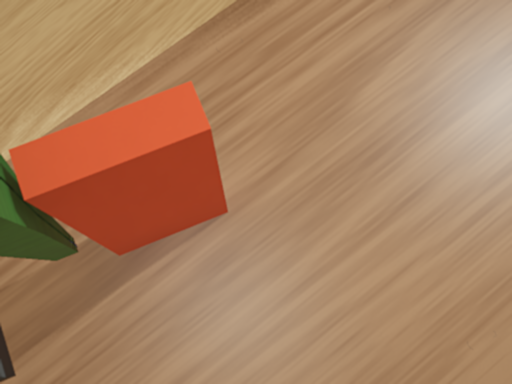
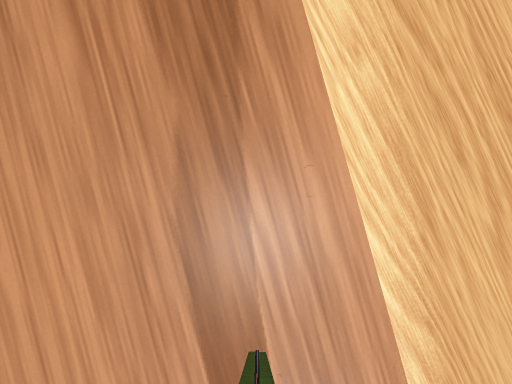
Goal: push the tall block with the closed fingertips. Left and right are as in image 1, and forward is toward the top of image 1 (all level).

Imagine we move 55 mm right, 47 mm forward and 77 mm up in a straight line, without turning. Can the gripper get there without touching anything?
No.
